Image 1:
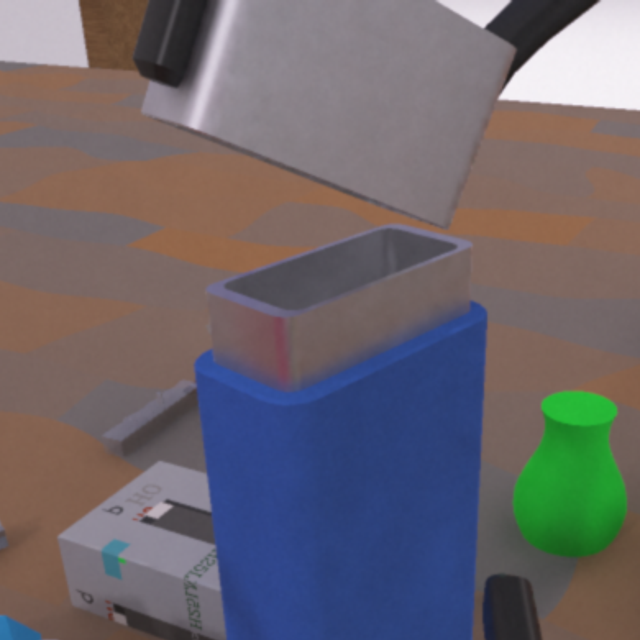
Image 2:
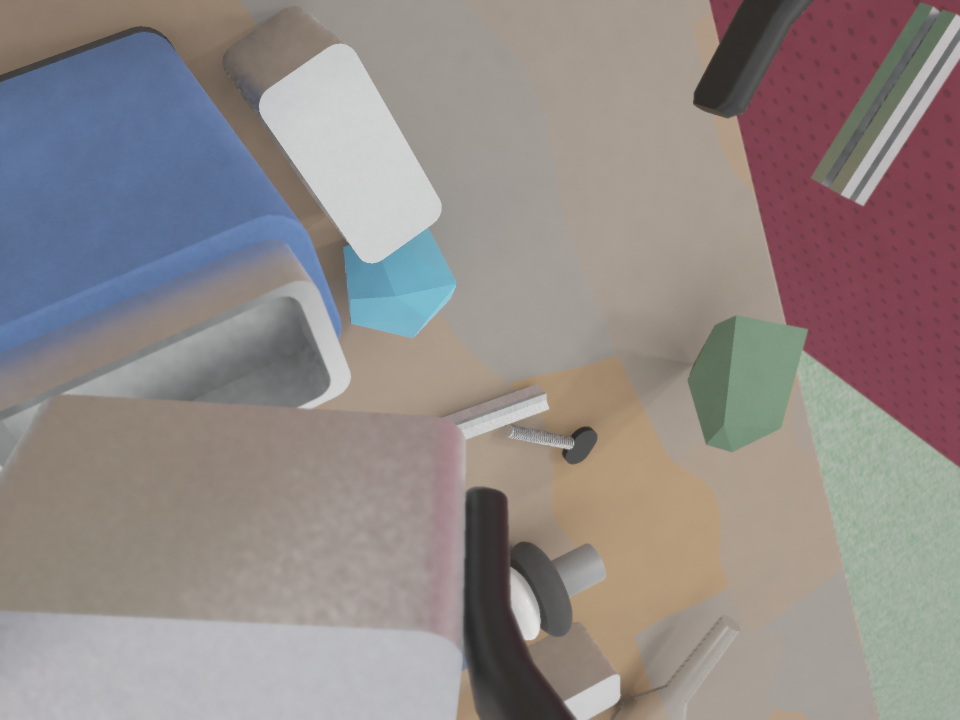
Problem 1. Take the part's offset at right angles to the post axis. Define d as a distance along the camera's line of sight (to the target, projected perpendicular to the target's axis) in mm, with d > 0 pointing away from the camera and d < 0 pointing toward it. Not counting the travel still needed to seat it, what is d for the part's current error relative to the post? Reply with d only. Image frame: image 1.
-2.7
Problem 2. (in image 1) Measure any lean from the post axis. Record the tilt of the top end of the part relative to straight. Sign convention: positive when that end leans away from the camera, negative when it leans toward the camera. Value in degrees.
16°
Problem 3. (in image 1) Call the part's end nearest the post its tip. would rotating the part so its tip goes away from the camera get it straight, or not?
yes
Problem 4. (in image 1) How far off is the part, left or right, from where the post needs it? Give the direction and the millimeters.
7.1 mm left
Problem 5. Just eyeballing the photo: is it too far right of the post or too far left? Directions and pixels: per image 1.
It's too far left.
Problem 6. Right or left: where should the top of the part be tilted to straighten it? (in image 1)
left
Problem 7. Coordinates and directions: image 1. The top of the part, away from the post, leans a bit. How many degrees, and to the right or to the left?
22° to the right
